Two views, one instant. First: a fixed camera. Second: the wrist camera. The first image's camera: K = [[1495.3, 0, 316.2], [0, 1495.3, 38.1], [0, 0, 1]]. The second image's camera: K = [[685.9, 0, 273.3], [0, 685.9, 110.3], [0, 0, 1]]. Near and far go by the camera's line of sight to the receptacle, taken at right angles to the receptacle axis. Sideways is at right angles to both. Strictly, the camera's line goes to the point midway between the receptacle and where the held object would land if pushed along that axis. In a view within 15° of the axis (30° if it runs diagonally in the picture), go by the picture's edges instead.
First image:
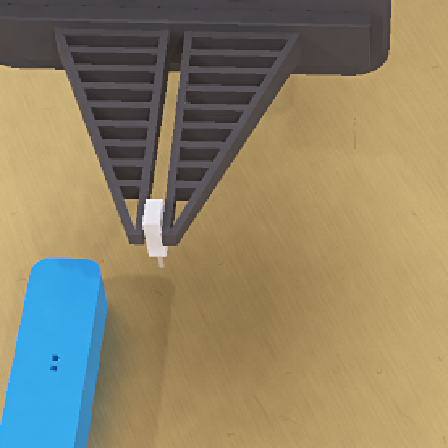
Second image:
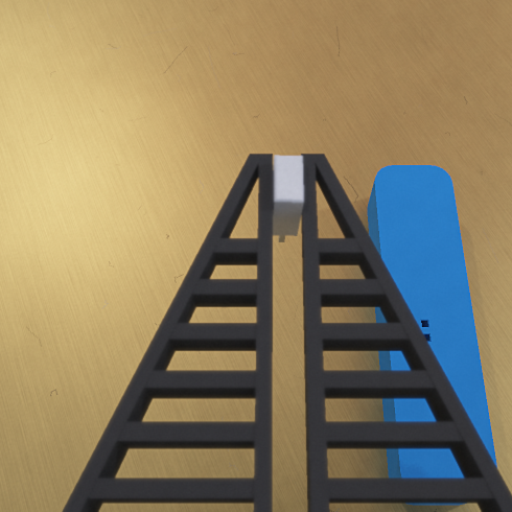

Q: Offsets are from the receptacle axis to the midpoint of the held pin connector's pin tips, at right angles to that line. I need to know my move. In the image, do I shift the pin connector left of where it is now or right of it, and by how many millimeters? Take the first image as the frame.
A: Left of it, 34.6 mm
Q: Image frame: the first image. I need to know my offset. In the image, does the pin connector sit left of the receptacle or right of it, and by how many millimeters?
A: Right of it, 34.6 mm
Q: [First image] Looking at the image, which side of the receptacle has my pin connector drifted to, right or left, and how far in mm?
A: Right, 34.6 mm
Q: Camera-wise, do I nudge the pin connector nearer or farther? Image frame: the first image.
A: farther
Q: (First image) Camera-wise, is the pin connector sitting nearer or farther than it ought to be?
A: nearer
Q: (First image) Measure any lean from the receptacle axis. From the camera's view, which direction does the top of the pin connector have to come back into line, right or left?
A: Right
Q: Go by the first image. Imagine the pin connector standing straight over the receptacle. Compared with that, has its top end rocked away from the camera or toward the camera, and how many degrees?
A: Away from the camera, 2 degrees.
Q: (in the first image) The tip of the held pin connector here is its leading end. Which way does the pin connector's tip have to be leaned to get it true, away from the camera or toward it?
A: Away
